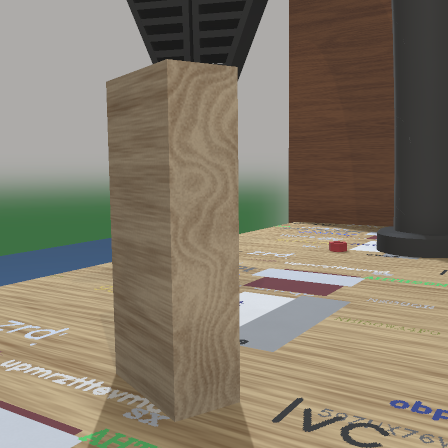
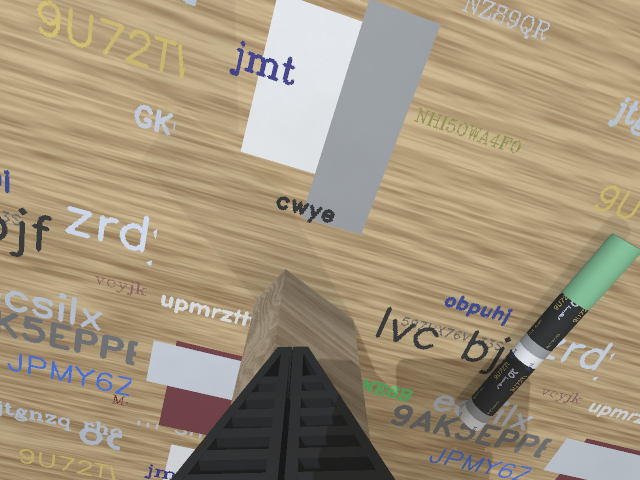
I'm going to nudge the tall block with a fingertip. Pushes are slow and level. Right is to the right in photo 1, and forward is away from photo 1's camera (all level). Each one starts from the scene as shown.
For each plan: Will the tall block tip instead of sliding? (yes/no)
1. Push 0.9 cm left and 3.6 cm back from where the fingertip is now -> yes
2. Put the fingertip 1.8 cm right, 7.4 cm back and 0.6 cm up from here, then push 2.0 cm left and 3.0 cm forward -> yes
